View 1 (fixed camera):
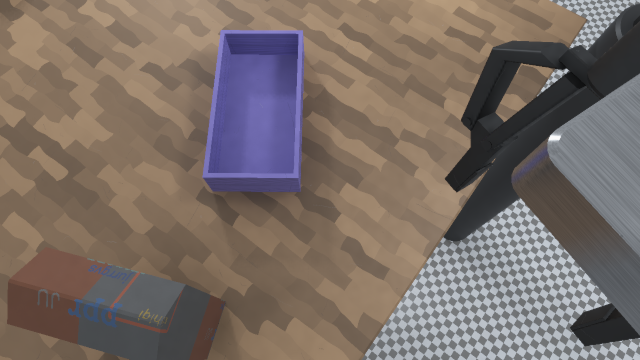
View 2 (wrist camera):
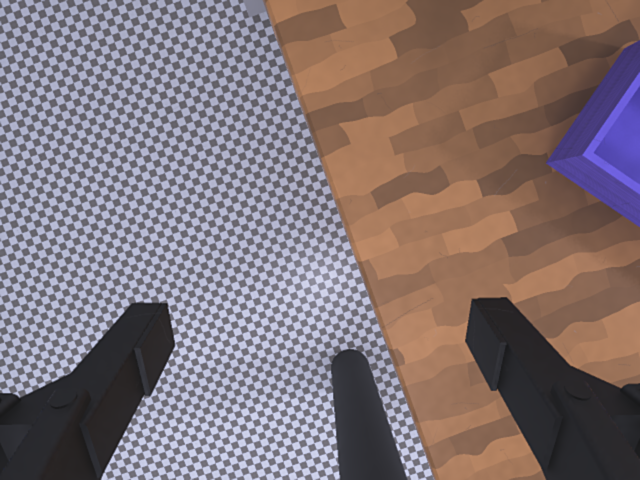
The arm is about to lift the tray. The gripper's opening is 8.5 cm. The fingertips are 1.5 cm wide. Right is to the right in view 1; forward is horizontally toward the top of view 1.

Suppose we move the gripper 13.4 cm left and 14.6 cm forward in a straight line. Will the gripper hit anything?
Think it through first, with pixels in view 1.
Path of the gripper's tip: [516, 250] to [276, 33]
Height above the table: 13.1 cm to 13.1 cm
Nothing is in the way.
Answer: No
